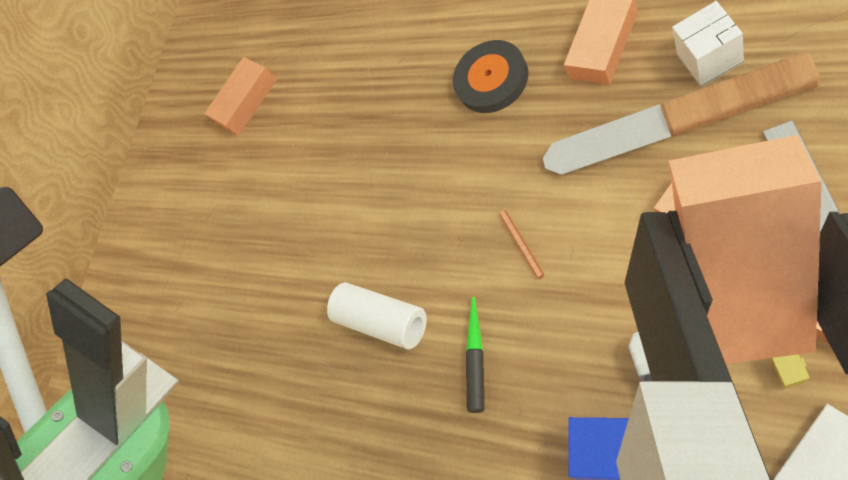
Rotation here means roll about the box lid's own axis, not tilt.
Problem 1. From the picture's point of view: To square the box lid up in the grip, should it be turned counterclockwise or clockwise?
clockwise
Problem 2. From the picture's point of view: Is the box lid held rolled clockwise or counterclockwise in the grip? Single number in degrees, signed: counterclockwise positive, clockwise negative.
18
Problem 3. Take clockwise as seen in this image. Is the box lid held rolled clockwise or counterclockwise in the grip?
counterclockwise
